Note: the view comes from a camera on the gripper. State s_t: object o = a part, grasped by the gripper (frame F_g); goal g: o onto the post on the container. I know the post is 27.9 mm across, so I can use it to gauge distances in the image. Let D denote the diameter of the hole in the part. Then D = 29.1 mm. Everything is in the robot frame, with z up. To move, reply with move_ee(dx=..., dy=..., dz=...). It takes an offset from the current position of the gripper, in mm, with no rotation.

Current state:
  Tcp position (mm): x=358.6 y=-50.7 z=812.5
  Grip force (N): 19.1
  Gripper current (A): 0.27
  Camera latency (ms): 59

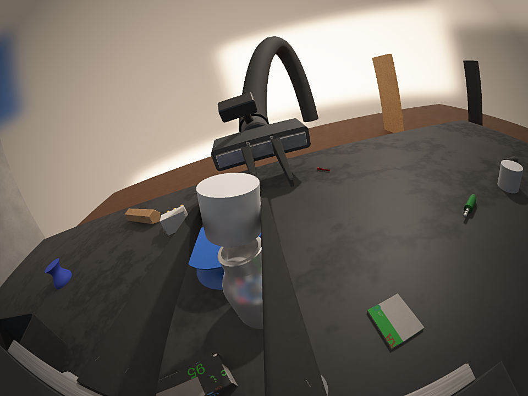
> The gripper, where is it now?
x=358.6 y=-50.7 z=812.5
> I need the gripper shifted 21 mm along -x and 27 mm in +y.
move_ee(dx=-21.0, dy=27.0, dz=0.0)
